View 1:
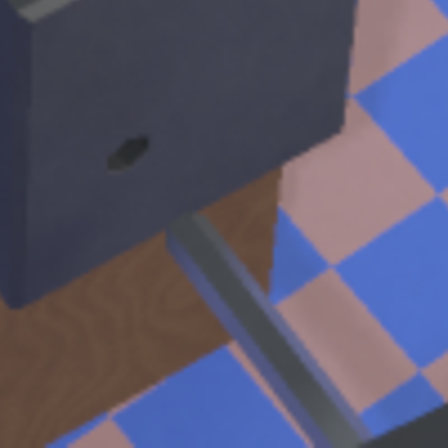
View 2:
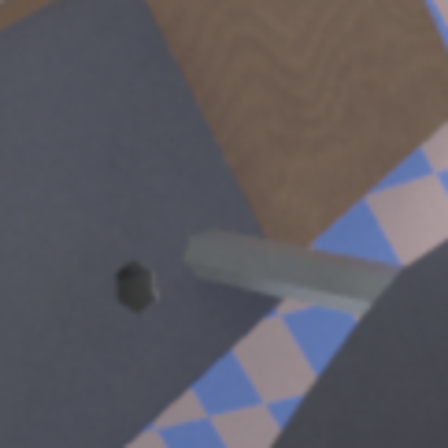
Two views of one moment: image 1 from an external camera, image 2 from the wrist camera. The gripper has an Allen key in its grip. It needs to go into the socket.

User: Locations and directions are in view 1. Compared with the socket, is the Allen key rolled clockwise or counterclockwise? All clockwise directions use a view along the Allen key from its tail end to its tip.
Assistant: Clockwise
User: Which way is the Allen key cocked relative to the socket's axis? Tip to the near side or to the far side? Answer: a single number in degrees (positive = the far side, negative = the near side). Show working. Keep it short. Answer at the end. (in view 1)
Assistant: If it were straight, the Allen key would be seen about 67° from end-on
It's seen about 47° from end-on
Its tail end leans 67 - 47 = 20° to the near side, so its tip points to the far side
Final answer: 20
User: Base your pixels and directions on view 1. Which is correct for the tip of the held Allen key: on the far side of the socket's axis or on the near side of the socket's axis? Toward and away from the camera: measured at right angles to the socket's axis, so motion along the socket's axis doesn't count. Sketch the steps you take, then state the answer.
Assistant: View 1: tip at (184, 229), socket at (128, 154)
View 2: tip at (203, 252), socket at (136, 286)
Let g be the gap along the axis, d the offset away from view 1's camera, and s the offset to the right in view 1
s ≈ 0.3 mm
In view 1 it looks 12.2 mm out along the axis: 0.91 g + 0.41 d = 12.2
In view 2 it looks -2.8 mm across the axis (down is positive): -0.66 d - 0.75 s = -2.8
Solving: g = 11.6 mm, d = 3.9 mm
Final answer: Far side
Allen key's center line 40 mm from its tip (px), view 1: (326, 417)
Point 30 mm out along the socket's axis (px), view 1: (251, 329)
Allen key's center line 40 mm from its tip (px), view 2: (365, 287)
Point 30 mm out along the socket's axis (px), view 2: (288, 256)
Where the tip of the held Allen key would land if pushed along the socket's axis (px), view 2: (147, 264)
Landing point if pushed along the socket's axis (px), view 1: (137, 163)
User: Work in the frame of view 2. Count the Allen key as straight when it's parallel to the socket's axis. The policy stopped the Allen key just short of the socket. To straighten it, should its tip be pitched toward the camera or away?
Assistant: Its tip should be pitched toward the camera.
